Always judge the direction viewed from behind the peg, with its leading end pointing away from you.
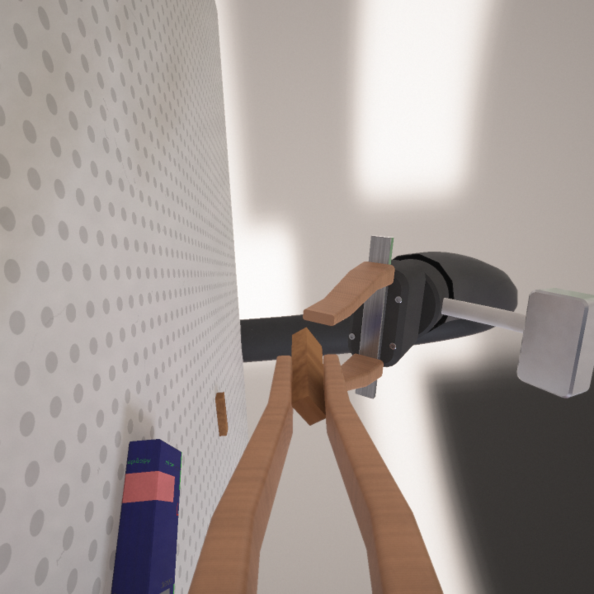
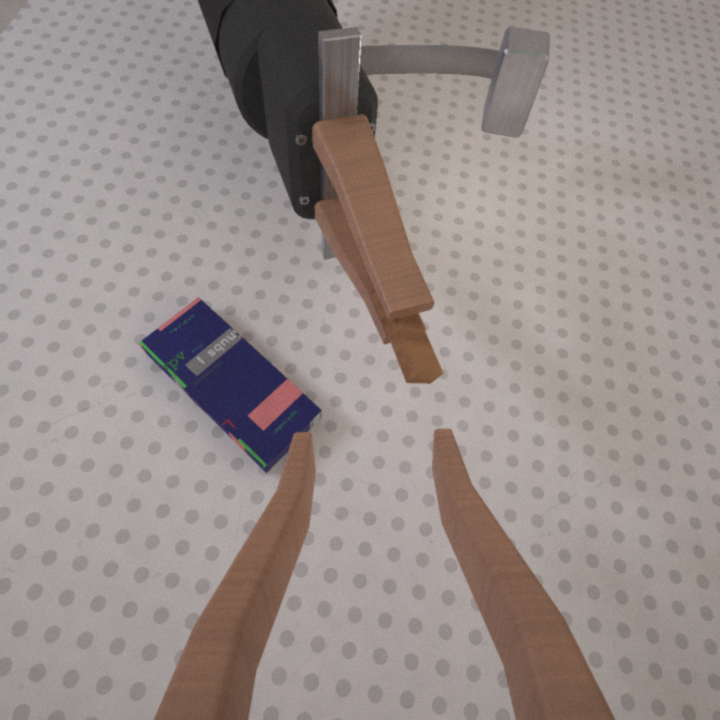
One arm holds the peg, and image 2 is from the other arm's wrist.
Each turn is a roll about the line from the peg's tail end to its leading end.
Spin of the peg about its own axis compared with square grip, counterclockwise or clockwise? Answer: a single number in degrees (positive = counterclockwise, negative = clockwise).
+31.8
